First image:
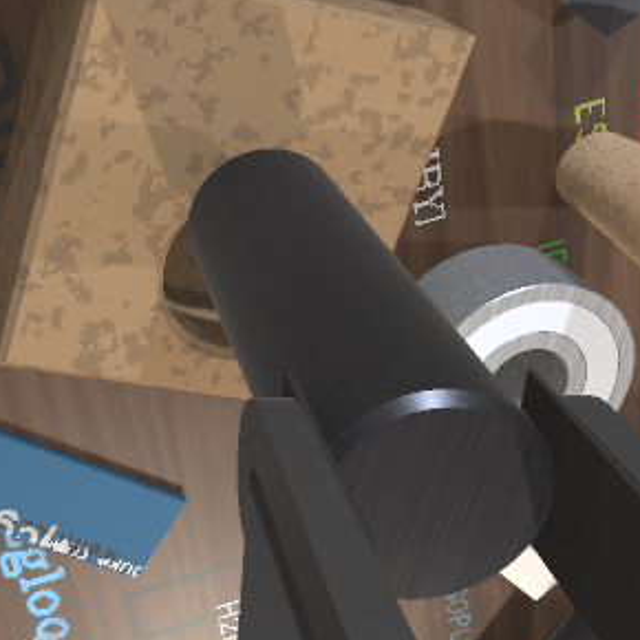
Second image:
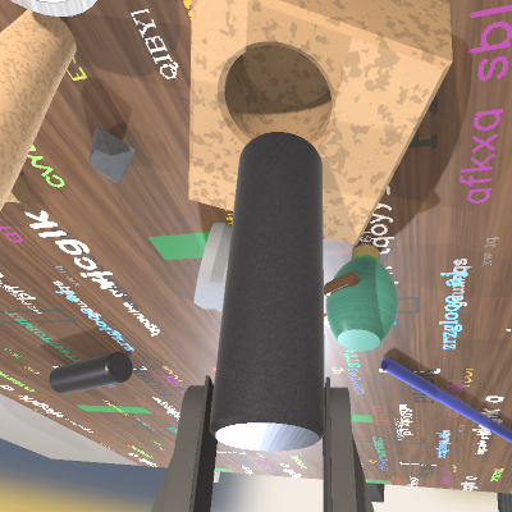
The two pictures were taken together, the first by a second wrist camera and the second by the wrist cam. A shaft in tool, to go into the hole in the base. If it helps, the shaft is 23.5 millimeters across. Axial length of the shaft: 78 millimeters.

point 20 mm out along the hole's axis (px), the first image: (293, 329)
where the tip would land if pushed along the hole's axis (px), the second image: (285, 148)
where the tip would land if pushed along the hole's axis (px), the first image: (247, 203)
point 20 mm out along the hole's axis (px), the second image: (264, 156)
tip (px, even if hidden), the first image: (262, 220)
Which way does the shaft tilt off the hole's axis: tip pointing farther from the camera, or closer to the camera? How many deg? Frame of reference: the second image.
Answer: 0 degrees
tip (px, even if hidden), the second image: (281, 165)
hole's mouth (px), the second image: (277, 107)
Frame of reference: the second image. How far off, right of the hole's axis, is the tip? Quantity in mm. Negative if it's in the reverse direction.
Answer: 5
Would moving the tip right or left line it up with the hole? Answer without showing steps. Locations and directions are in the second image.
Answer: left
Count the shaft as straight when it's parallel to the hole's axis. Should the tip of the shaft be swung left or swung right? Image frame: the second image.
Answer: It should be swung right.
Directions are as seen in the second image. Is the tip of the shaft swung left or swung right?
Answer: It's swung left.
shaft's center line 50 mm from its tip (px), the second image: (273, 317)
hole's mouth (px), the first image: (251, 274)
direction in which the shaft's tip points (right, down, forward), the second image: [0.01, -0.89, 0.46]
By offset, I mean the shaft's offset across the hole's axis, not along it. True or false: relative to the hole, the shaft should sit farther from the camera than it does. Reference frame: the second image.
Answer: False
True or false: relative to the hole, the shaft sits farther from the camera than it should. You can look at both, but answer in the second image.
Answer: True
